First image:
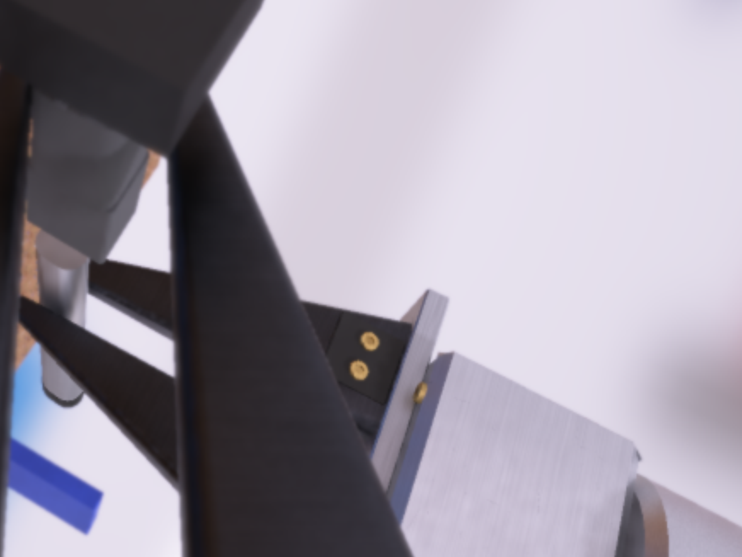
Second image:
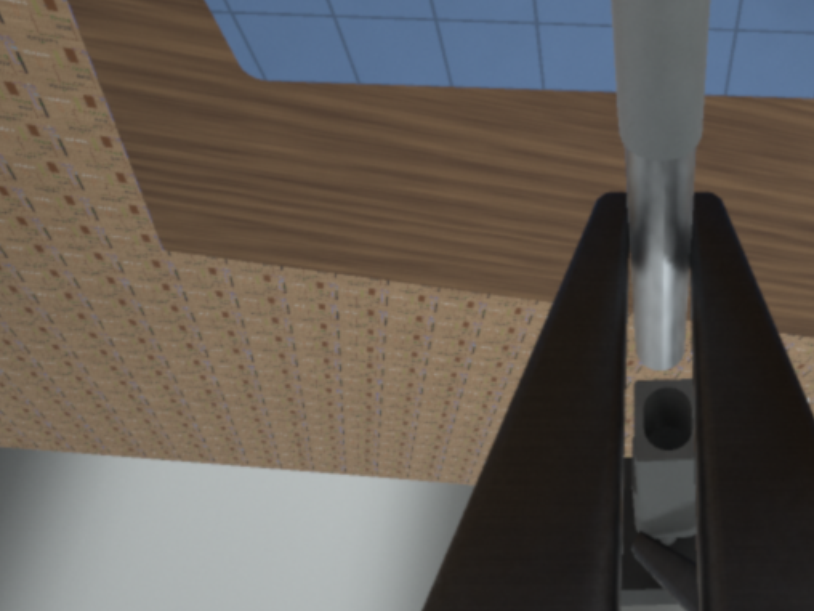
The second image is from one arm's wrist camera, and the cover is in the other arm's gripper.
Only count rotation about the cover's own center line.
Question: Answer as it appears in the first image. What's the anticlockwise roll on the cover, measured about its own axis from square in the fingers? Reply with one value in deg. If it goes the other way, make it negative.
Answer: -30.2
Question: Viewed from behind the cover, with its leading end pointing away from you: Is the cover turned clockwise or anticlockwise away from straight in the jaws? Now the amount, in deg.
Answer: Clockwise, 30.2°
